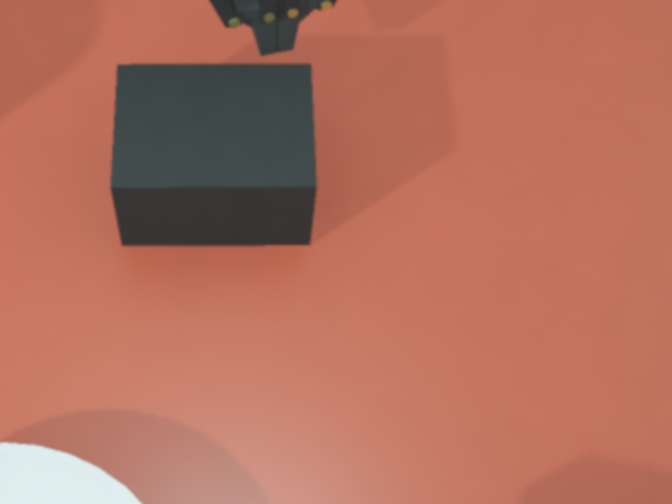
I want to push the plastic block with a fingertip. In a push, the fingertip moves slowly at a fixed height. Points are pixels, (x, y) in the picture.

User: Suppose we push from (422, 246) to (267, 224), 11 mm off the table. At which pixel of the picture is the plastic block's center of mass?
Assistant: (215, 156)

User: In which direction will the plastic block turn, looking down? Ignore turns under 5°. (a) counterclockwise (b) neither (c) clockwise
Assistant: c
